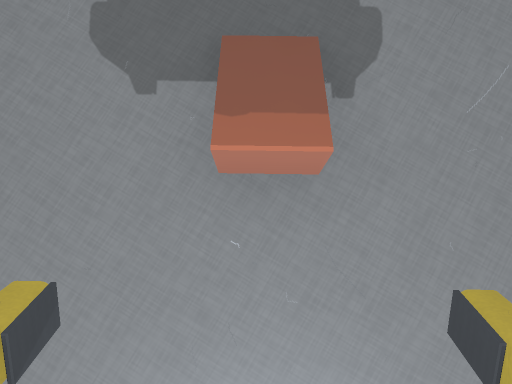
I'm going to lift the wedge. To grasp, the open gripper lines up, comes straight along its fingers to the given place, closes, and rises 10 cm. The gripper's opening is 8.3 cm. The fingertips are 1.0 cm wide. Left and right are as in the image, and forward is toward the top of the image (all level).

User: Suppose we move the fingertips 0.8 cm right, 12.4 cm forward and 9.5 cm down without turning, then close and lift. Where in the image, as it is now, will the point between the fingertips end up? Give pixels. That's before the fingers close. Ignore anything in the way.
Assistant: [272, 15]

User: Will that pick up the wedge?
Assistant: No
